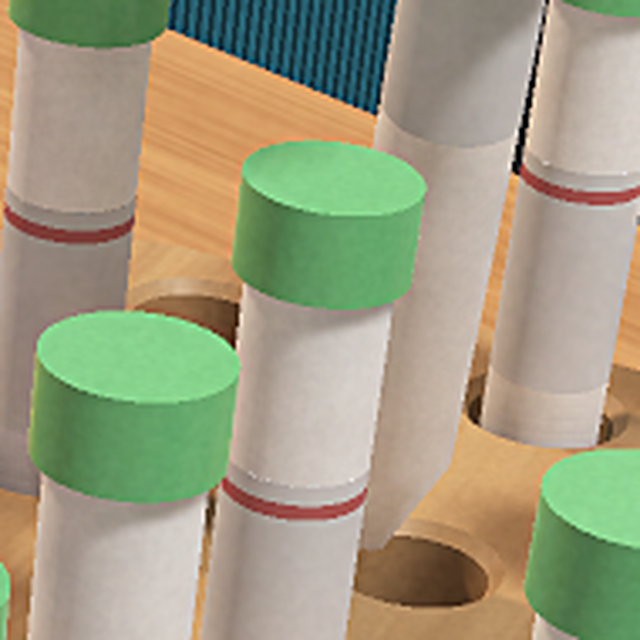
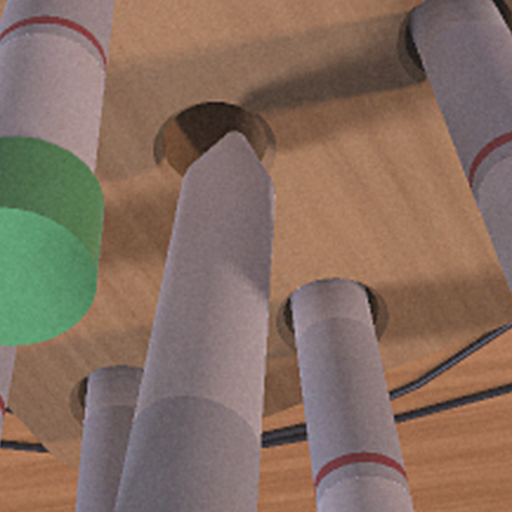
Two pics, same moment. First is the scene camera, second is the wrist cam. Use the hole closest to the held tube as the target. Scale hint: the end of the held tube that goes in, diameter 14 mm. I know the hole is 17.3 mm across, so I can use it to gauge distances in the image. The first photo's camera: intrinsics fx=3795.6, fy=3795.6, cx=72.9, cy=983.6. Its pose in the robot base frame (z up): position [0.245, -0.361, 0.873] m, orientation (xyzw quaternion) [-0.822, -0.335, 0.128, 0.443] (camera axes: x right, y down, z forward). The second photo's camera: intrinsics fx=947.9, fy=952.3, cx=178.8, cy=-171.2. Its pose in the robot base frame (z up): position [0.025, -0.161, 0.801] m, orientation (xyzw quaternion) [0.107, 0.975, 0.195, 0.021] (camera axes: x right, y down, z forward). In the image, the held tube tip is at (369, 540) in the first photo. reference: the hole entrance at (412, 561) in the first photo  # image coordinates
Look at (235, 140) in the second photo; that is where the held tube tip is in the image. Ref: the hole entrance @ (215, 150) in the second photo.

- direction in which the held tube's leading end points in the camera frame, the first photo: [-0.10, 0.71, 0.70]
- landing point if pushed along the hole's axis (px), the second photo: (234, 132)
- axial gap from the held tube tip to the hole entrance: 2.0 mm
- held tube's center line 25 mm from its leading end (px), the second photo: (220, 253)
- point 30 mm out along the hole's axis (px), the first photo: (451, 308)
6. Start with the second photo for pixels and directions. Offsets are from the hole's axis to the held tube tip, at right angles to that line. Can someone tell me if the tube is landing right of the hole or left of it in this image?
It's landing right of it.
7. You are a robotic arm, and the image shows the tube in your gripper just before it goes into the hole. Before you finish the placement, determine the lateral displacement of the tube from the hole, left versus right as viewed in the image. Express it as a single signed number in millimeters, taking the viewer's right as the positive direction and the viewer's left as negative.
+3.4 mm
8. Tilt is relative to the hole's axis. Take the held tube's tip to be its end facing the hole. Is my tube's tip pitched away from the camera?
Yes.
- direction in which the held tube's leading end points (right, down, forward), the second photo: [0.14, -0.30, 0.94]
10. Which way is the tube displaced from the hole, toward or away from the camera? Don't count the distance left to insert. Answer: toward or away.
toward
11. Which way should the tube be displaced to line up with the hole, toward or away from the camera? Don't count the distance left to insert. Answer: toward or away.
away
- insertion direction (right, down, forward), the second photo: [0.00, -0.38, 0.92]
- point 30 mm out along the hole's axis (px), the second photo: (222, 305)
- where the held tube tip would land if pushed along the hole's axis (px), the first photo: (367, 556)
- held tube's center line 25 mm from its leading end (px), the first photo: (405, 349)
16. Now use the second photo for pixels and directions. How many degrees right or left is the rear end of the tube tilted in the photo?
7° left.
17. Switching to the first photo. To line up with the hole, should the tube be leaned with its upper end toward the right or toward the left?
Its upper end should be leaned toward the left.
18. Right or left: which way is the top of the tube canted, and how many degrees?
Right, 2 degrees
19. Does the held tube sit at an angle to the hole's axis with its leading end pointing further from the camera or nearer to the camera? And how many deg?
9° further
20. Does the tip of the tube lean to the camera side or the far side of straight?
It leans to the far side, by 9°.
